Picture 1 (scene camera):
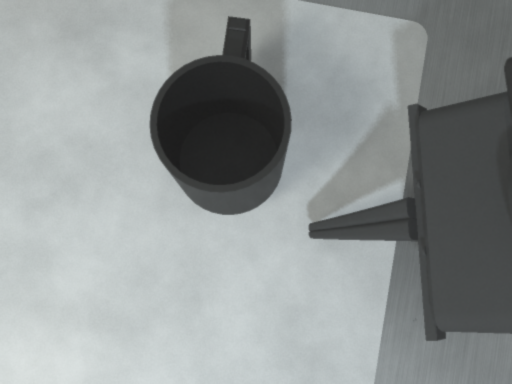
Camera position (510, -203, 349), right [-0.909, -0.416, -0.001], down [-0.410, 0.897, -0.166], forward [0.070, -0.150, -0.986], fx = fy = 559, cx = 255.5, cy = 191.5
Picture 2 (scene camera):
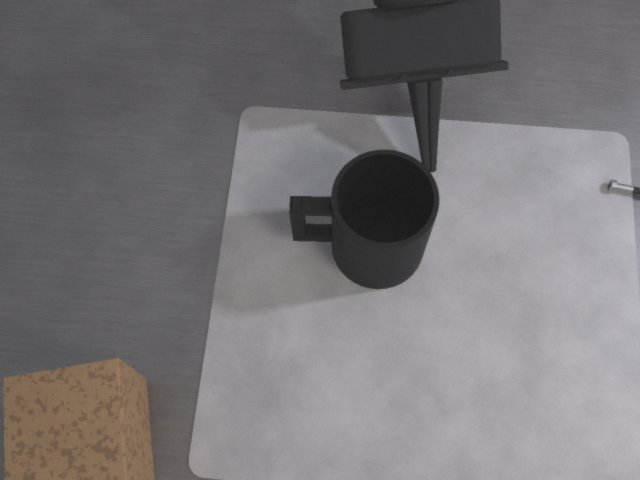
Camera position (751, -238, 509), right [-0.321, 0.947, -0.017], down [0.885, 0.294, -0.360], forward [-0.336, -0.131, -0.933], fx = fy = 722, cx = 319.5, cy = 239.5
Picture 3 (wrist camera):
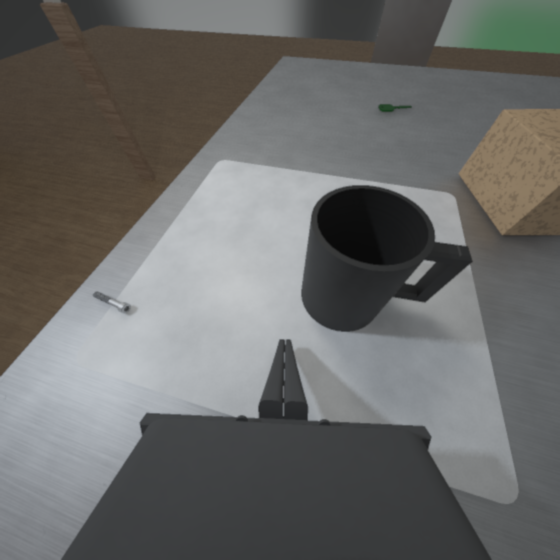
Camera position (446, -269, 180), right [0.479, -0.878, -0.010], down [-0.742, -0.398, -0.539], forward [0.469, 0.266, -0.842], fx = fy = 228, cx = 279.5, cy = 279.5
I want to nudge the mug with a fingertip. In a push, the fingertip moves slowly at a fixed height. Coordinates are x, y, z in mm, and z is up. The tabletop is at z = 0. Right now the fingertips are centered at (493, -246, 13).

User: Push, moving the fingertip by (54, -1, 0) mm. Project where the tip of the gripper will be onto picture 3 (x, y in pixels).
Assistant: (315, 288)

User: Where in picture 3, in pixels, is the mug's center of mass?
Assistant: (358, 271)

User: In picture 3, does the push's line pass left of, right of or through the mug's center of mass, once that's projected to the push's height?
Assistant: Left of it

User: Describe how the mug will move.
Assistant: It slides, and turns clockwise by about 20° (seen from above).

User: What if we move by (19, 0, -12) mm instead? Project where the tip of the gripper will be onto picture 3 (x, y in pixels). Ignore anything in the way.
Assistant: (295, 327)

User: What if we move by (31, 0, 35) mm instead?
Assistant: (307, 286)

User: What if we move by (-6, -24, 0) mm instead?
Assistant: (311, 366)

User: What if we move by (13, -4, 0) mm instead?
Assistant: (298, 330)

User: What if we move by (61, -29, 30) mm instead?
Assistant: (360, 275)
